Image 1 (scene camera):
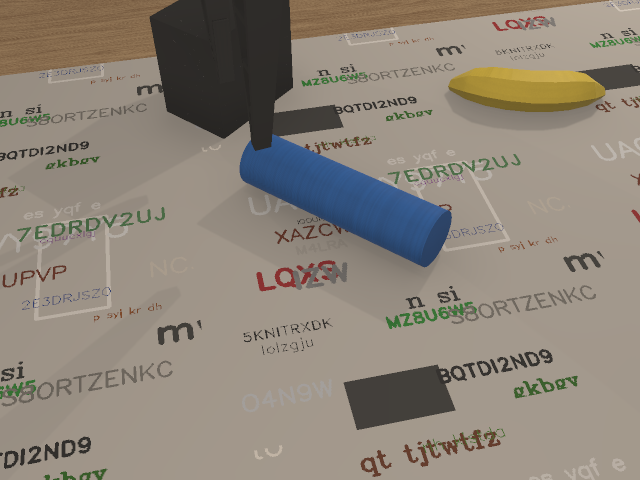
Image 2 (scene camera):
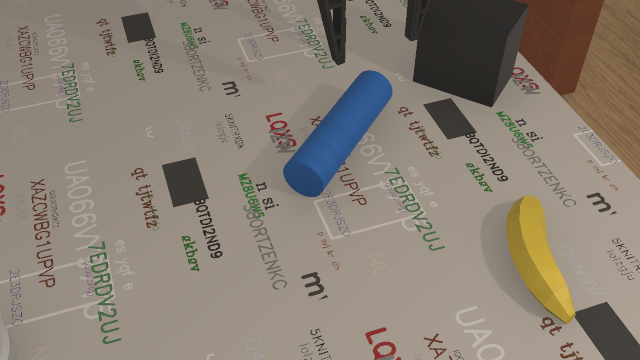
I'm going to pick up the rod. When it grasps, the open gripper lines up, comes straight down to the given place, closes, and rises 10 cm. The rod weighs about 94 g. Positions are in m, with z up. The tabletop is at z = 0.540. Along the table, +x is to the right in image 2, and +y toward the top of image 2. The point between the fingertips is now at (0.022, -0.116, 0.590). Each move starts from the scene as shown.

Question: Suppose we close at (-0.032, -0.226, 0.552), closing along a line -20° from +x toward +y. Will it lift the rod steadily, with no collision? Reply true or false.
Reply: true

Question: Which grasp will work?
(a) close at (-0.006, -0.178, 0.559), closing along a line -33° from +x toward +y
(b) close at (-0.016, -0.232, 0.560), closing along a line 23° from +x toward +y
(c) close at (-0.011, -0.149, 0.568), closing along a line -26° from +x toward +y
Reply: (a)

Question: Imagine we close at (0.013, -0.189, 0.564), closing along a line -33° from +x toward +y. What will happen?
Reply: A finger hits the rod on the way in.

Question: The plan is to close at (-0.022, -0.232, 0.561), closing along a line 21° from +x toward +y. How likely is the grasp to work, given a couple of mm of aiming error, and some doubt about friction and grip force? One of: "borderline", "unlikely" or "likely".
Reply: unlikely

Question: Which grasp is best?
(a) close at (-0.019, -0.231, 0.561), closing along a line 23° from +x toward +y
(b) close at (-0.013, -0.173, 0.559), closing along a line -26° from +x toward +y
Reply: (b)

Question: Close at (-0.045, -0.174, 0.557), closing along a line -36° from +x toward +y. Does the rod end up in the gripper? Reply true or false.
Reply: false

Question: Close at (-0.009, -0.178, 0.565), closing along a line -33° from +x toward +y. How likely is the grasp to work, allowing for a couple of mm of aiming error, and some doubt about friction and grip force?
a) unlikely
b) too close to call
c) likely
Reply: b

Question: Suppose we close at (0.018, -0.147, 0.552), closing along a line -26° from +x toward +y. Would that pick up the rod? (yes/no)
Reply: yes

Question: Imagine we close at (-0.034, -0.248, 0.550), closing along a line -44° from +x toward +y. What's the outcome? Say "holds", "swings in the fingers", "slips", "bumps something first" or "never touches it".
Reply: never touches it
